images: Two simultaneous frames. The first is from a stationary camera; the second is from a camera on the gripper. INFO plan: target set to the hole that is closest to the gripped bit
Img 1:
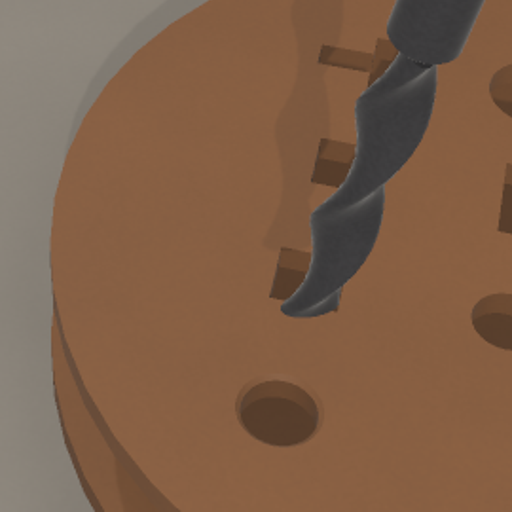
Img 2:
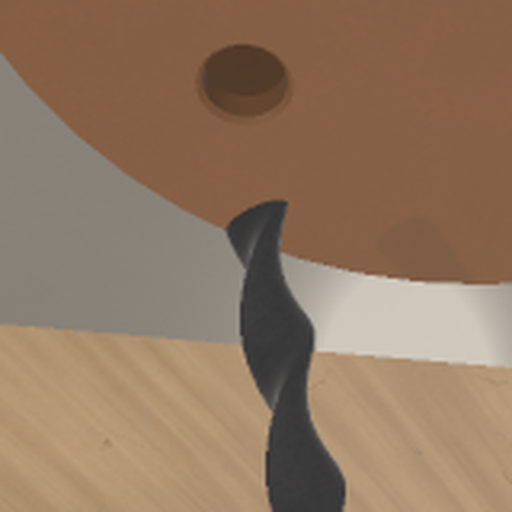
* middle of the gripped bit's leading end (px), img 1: [310, 304]
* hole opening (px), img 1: [279, 409]
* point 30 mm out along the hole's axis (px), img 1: [301, 261]
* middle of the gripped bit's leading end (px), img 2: [256, 218]
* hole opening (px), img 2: [244, 85]
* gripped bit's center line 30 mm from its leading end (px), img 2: [296, 434]
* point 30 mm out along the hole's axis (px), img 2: [238, 274]
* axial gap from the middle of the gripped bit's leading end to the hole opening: 22 mm
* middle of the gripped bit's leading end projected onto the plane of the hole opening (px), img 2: [260, 83]
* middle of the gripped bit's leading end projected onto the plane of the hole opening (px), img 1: [293, 410]
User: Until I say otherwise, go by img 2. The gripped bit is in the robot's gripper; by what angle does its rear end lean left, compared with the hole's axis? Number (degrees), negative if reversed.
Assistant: -9
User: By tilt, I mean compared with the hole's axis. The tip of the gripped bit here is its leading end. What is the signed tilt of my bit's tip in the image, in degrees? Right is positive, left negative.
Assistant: -9°
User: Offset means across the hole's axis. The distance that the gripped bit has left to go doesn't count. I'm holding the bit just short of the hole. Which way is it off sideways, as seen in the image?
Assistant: Right.
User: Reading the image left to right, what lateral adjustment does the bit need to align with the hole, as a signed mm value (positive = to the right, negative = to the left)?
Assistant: -2 mm
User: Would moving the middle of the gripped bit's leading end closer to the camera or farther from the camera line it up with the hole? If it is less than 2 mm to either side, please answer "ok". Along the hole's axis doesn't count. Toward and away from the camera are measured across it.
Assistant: ok
